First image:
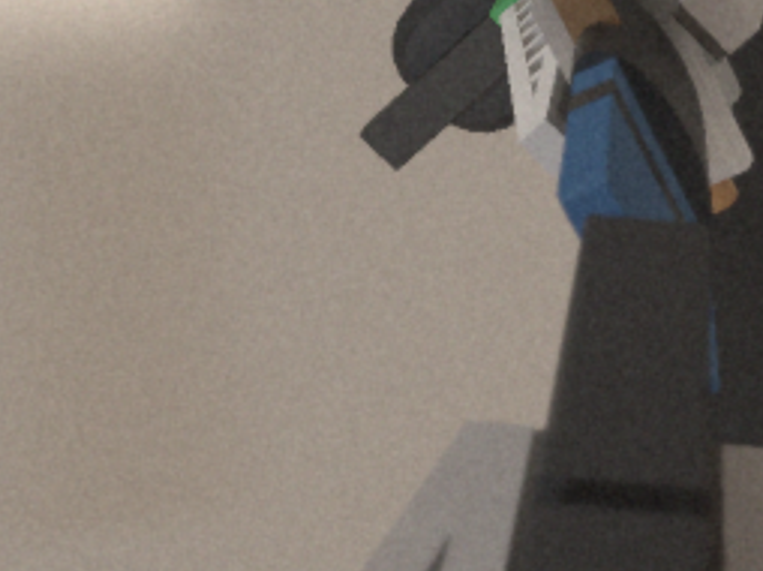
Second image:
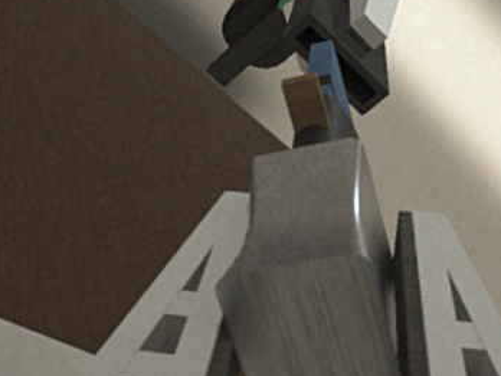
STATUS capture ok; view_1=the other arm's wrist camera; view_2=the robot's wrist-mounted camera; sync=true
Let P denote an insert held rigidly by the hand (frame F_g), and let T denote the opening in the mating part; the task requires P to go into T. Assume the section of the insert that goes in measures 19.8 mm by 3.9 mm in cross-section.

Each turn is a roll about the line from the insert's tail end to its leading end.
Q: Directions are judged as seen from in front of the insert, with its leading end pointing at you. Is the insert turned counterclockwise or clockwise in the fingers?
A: clockwise
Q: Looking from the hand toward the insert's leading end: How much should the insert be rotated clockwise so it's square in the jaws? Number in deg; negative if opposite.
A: +18
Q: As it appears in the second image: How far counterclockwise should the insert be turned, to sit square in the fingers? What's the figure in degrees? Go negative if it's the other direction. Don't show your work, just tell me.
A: -18
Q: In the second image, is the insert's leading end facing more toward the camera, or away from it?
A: away
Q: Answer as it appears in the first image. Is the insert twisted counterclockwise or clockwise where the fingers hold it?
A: clockwise
